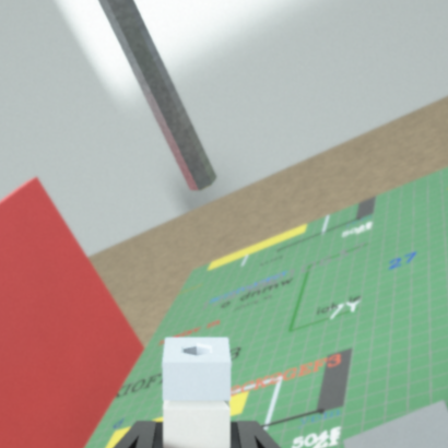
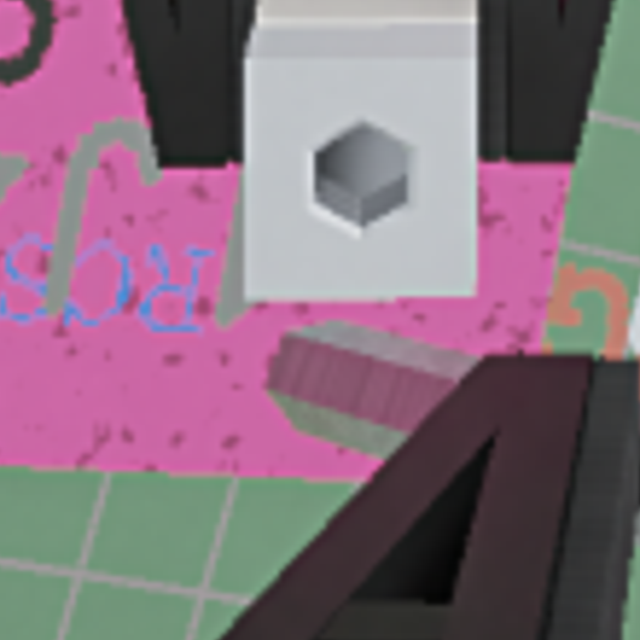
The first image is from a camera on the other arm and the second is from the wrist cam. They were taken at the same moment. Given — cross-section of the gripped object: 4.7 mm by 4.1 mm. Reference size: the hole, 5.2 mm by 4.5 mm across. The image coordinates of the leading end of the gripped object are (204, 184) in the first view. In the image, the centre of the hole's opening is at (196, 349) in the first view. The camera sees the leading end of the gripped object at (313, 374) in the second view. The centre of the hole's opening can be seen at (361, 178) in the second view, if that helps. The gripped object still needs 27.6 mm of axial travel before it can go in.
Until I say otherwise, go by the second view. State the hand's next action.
Tilt the gripped object's rear end 24° to the left and 14° further from the camera, pivoting on its tip. Twist it 24° anticlockwise, as seen from its rear end. Move the gripped object 1.2 mm to the right. Then slide it straight in.
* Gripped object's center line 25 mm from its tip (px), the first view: (132, 34)
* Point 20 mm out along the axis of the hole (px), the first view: (196, 232)
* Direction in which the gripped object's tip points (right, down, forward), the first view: [0.42, 0.81, 0.41]
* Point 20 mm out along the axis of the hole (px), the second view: (349, 309)
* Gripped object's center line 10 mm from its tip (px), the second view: (415, 404)
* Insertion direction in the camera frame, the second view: [-0.11, -0.11, 0.99]
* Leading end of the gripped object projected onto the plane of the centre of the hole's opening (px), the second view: (336, 183)
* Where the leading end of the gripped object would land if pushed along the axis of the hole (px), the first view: (203, 348)
